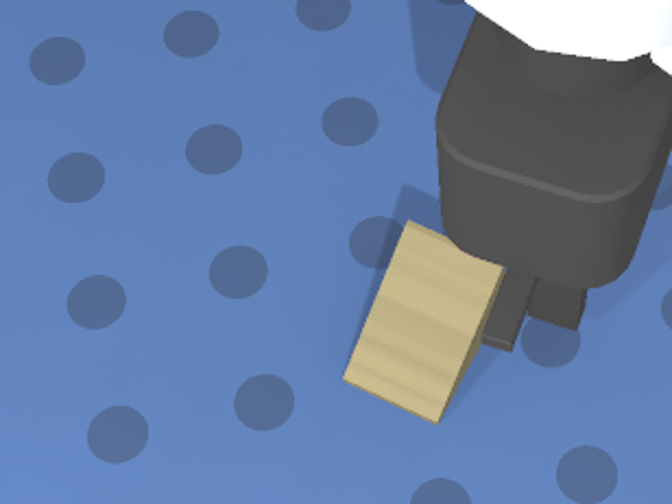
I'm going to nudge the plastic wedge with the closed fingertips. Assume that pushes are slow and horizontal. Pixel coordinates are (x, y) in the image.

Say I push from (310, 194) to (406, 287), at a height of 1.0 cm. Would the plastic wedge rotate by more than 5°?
No.
